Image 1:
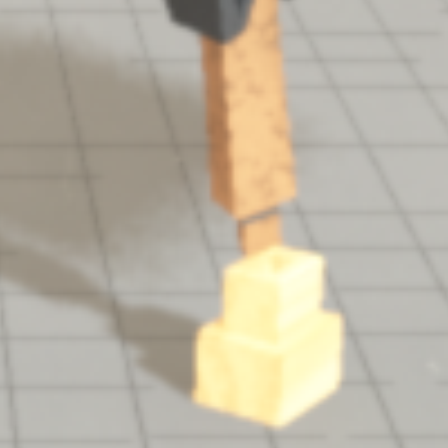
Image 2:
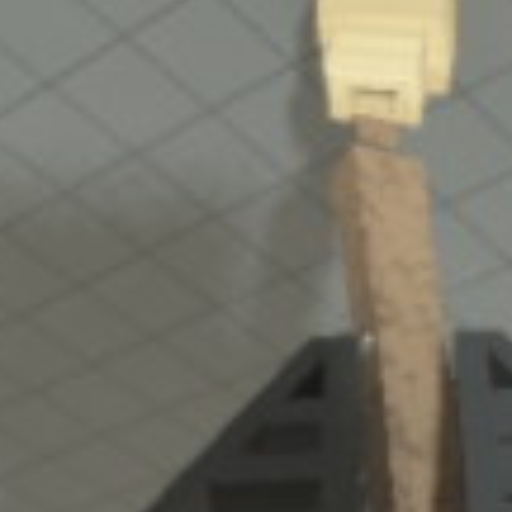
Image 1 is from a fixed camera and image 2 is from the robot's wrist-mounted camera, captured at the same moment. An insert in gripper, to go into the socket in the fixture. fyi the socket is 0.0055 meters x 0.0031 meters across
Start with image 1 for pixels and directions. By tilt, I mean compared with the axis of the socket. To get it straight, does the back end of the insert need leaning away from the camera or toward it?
Away from the camera
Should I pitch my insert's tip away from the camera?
No.
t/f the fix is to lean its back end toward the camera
false
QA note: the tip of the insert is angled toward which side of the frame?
Right
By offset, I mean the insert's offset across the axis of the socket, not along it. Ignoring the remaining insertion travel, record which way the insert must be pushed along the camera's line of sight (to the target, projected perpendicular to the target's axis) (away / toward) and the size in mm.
Toward, 1 mm
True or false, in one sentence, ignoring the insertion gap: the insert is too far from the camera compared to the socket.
True, it is too far from the camera.
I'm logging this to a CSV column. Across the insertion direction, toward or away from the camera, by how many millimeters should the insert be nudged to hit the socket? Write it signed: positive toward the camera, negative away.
1
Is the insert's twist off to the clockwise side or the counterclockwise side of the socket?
clockwise
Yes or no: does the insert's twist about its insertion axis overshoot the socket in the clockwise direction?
Yes
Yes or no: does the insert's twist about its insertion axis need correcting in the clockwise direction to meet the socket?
No
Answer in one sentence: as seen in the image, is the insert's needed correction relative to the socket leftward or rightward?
Its needed correction is rightward.
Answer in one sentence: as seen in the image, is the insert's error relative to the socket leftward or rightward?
Its error is leftward.
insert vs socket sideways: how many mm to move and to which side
2 mm, right
